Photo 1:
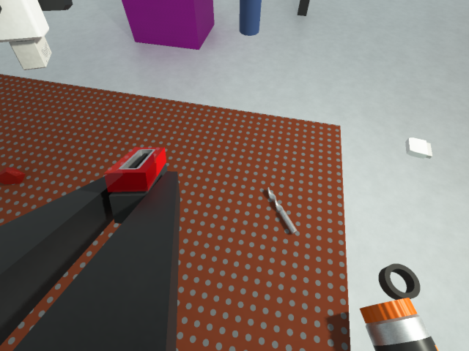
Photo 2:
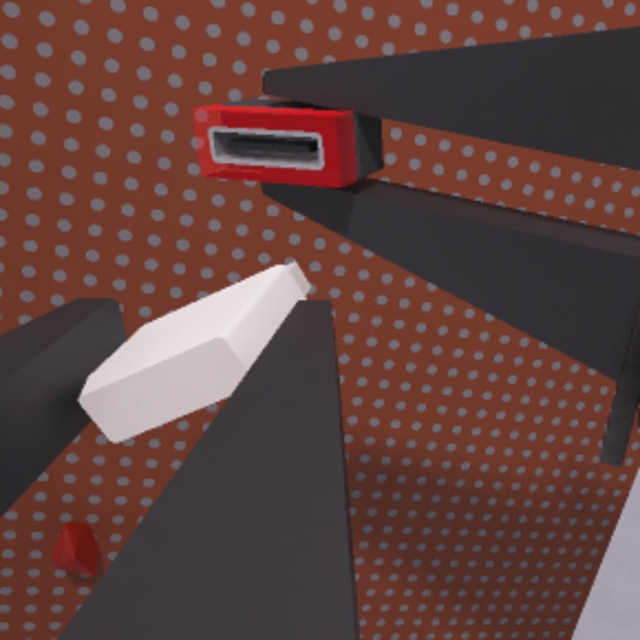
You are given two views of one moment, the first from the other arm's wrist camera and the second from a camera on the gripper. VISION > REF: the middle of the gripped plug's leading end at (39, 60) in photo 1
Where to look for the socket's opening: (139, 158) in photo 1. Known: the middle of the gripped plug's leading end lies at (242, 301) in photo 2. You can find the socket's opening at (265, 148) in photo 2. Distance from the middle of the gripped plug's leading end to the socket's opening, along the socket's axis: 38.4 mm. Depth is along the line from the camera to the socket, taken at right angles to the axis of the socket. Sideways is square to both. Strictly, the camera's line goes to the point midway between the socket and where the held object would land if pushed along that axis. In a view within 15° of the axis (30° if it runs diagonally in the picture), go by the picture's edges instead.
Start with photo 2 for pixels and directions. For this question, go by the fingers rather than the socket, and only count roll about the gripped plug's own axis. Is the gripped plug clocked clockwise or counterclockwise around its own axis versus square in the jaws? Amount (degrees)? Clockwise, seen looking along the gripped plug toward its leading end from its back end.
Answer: 25° counterclockwise
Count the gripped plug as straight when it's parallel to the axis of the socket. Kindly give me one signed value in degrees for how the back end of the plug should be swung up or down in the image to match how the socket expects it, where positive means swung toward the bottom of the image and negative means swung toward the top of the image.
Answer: -8°
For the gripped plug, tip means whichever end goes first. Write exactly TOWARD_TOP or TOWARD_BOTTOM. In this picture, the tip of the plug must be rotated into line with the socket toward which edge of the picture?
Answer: TOWARD_BOTTOM
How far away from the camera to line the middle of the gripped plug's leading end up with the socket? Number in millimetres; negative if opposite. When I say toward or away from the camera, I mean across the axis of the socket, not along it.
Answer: +8.2
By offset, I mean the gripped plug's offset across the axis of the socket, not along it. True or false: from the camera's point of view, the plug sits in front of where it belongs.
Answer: True
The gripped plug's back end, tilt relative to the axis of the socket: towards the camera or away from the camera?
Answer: Towards
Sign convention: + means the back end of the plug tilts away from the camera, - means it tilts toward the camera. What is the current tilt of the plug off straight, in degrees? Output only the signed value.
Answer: -12
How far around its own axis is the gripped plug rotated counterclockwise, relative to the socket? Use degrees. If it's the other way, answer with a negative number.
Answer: +25
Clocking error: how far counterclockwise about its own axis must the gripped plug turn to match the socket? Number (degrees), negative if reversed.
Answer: -25
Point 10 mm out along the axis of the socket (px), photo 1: (135, 136)
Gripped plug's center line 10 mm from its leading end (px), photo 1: (21, 23)
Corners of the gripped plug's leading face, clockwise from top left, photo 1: (34, 55), (52, 53), (46, 67), (23, 70)
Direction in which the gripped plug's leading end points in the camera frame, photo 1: [0.03, 0.80, 0.60]
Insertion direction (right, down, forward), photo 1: [0.00, 0.93, 0.38]
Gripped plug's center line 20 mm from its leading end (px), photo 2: (195, 356)
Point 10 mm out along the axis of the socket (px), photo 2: (238, 156)
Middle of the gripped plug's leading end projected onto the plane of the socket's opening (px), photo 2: (344, 240)
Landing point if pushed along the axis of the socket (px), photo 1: (70, 173)
